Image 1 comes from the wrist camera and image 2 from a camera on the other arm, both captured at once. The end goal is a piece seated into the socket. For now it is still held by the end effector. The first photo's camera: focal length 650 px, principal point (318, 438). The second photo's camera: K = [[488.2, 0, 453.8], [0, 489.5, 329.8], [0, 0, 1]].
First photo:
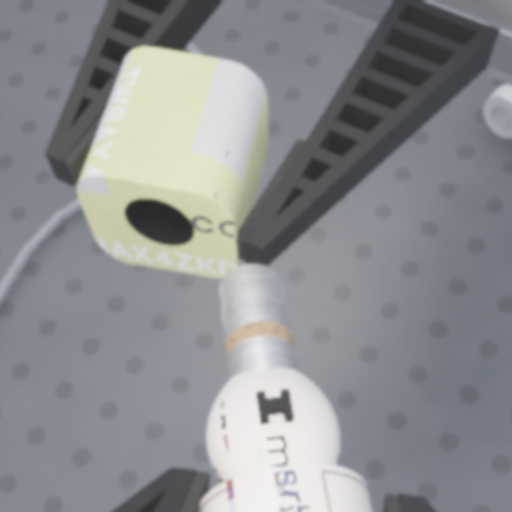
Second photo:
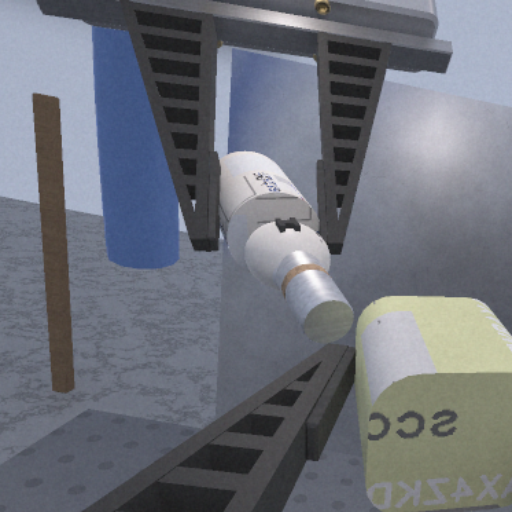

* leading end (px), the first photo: (250, 286)
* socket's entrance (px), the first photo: (159, 223)
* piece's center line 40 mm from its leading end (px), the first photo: (280, 479)
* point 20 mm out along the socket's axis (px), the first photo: (131, 313)
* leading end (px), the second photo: (329, 322)
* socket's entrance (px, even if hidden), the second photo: (426, 343)
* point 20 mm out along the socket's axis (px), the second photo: (411, 307)
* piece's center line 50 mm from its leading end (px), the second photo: (271, 228)
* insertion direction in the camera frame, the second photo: [0.24, 0.41, -0.88]
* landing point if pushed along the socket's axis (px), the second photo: (329, 342)
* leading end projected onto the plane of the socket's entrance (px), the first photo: (261, 241)

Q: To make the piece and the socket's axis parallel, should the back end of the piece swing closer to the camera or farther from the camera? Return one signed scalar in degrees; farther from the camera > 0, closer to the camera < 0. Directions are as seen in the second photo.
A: 15

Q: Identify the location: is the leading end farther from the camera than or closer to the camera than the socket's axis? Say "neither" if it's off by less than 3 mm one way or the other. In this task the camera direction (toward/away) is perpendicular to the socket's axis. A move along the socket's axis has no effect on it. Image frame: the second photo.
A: closer

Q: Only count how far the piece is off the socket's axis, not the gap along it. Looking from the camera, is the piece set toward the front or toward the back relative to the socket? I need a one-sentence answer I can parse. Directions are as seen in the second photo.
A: It is set toward the front.

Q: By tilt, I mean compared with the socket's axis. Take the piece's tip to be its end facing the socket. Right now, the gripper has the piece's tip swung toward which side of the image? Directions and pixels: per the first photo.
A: Left

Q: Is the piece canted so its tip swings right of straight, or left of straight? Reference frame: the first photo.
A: Left

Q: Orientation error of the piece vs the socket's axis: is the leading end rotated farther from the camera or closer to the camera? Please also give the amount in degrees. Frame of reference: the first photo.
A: farther, 15°

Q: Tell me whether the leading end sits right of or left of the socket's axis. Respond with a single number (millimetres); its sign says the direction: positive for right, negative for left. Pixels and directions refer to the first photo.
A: 19
